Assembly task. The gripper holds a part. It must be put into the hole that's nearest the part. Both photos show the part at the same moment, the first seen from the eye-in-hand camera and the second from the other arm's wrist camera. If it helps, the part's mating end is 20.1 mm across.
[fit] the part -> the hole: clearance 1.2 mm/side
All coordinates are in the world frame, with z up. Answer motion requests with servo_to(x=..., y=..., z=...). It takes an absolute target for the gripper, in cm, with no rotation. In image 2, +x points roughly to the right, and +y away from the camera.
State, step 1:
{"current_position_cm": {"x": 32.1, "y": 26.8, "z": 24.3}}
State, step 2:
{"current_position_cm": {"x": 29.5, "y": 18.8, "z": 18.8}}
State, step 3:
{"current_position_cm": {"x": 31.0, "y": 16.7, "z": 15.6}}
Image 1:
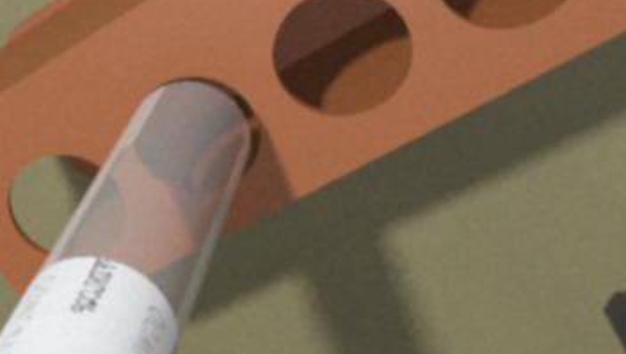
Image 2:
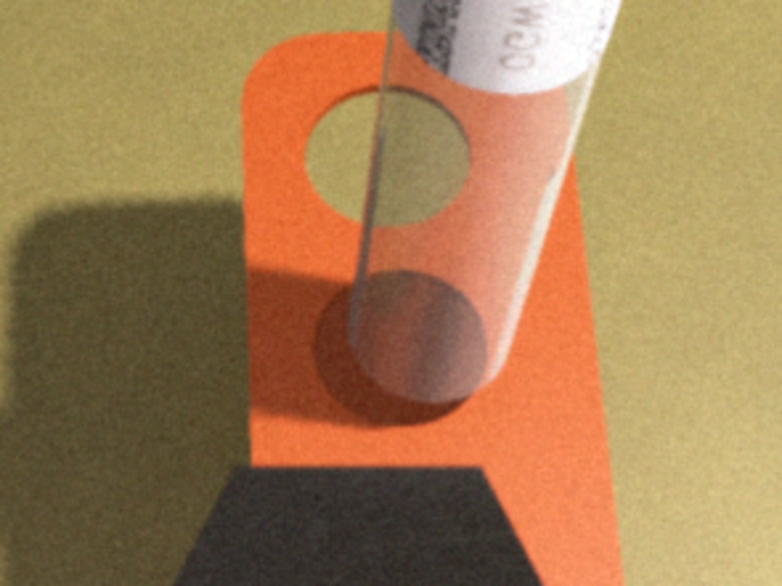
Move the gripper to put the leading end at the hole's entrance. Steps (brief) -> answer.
Now at {"x": 31.0, "y": 16.7, "z": 15.6}
Move by {"x": -0.3, "y": 0.2, "z": -0.8}
x: 31.0 - 0.3 = 30.7
y: 16.7 + 0.2 = 16.9
z: 15.6 - 0.8 = 14.8
Answer: servo_to(x=30.7, y=16.9, z=14.8)
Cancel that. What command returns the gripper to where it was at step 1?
servo_to(x=32.1, y=26.8, z=24.3)
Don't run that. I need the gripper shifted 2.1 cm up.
servo_to(x=31.0, y=16.7, z=17.7)
